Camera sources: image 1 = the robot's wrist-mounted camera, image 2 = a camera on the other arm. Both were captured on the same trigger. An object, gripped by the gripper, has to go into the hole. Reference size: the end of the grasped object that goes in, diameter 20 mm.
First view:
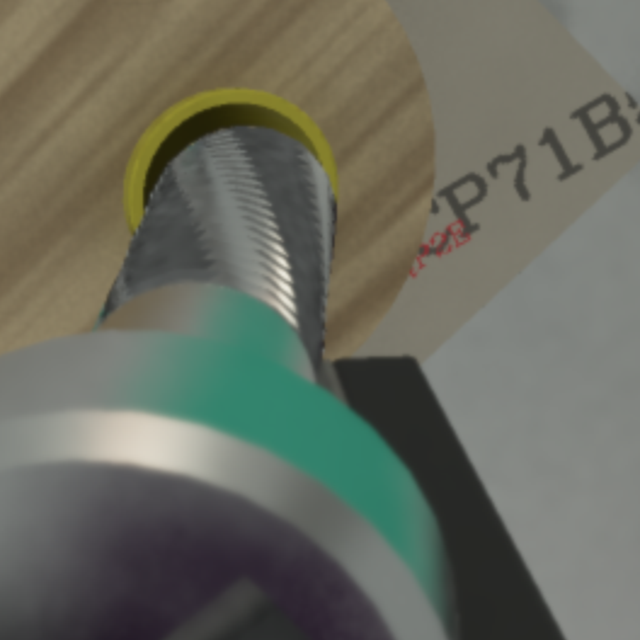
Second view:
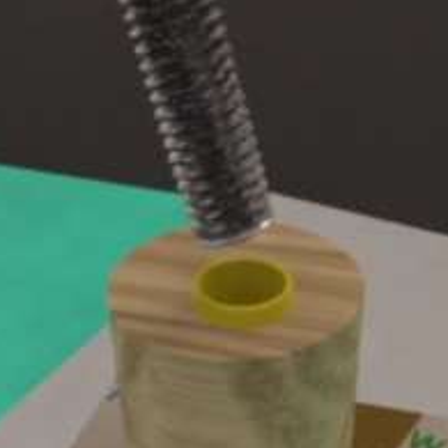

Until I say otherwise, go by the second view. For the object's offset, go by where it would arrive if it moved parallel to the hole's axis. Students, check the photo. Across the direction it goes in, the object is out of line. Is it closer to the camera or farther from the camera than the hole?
Farther

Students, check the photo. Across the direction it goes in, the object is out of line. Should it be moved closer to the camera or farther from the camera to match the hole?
Closer

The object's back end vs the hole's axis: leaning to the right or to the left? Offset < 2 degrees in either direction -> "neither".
Left

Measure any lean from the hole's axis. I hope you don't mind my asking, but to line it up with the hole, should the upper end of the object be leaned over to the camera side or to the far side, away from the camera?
Camera side

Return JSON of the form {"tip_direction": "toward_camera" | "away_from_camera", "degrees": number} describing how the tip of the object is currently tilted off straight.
{"tip_direction": "toward_camera", "degrees": 8}

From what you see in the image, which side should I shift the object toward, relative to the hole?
The right
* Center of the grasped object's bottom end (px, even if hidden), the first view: (243, 211)
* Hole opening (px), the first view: (233, 194)
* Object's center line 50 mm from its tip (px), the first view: (206, 348)
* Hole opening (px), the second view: (242, 282)
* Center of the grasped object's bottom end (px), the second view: (235, 229)
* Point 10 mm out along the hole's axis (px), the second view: (242, 244)
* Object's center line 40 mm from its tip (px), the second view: (182, 47)
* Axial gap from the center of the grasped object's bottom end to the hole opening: 13.5 mm
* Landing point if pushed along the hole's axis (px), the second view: (236, 280)
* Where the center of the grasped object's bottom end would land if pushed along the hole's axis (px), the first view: (221, 203)
